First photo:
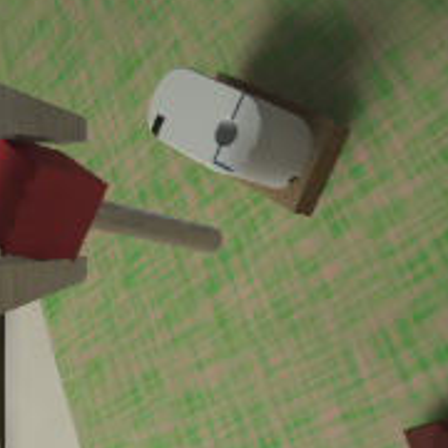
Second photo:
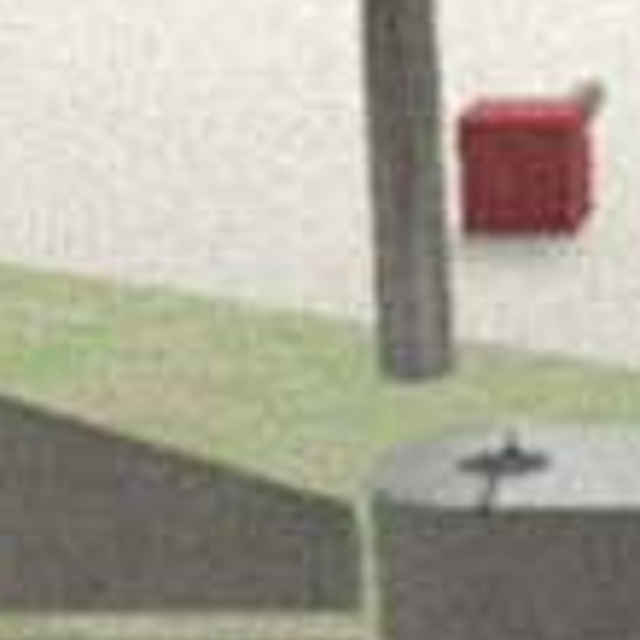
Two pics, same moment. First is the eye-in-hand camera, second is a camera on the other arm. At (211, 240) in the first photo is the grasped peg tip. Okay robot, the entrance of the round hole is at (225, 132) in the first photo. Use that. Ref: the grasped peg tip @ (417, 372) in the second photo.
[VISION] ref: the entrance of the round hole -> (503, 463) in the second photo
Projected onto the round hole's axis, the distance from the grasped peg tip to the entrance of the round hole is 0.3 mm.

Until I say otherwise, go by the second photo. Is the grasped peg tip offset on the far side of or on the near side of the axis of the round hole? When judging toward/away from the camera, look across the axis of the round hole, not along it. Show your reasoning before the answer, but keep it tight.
The second photo: tip at (417, 372), round hole at (503, 463)
The first photo: tip at (211, 240), round hole at (225, 132)
Let g be the gap along the axis, d the offset away from the second photo's camera, and s the offset to the right in the second photo
s ≈ -6.6 mm
In the second photo it looks 8.2 mm out along the axis: 0.96 g + 0.29 d = 8.2
In the first photo it looks 27.1 mm across the axis (down is positive): 1.0 d + 0.06 s = 27.1
Solving: g = 0.2 mm, d = 27.5 mm
Answer: Far side
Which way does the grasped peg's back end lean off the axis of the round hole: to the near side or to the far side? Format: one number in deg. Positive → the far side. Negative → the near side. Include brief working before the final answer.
If it were straight, the grasped peg would be seen about 75° from end-on
It's seen about 73° from end-on
Its back end leans 75 - 73 = 2° to the near side, so its tip points to the far side
Answer: -2
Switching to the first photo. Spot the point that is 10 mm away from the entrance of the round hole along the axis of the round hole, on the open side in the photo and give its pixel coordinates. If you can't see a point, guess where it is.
(201, 123)
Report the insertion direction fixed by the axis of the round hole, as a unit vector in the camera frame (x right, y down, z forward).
[0.67, 0.15, 0.73]
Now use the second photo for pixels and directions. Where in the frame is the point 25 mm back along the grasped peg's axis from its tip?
(402, 85)
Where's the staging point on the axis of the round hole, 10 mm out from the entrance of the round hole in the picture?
(496, 339)
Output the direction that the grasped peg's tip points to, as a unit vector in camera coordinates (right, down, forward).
[0.01, 0.93, 0.37]
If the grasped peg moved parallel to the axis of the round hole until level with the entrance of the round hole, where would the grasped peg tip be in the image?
(417, 375)
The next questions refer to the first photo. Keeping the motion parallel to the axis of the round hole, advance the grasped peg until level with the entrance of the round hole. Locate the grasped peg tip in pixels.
(212, 240)
